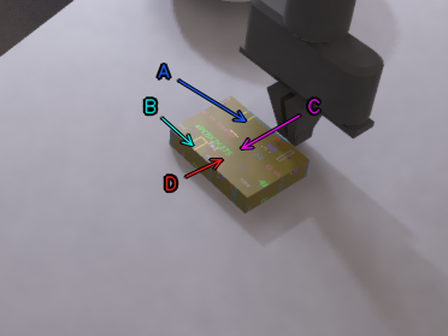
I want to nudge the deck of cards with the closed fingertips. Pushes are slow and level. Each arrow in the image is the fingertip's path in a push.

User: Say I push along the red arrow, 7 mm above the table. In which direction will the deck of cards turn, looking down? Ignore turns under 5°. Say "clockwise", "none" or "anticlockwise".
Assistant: none
